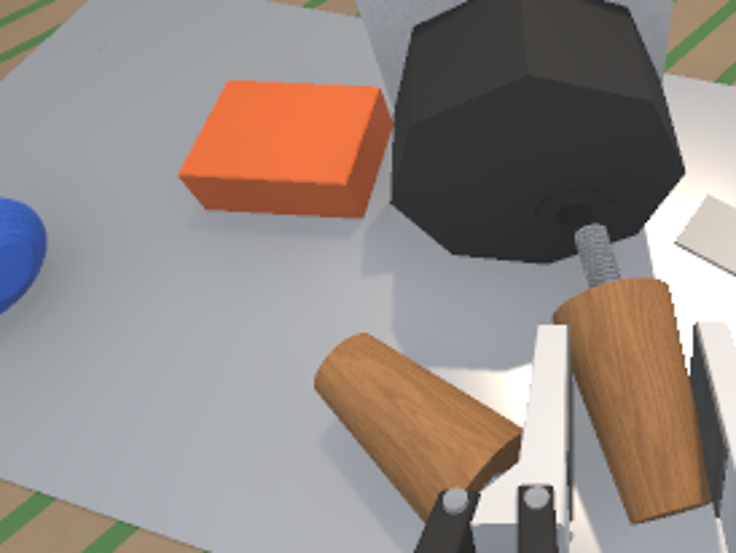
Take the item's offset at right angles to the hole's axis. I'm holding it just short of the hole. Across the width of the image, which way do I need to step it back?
To the left.
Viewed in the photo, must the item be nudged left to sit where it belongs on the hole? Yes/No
Yes
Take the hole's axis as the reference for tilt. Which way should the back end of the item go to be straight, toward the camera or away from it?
Toward the camera, by 6°.
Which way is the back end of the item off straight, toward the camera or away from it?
Away from the camera, by 6°.
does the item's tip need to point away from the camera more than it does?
yes
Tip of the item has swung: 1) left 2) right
1
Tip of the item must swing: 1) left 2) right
2
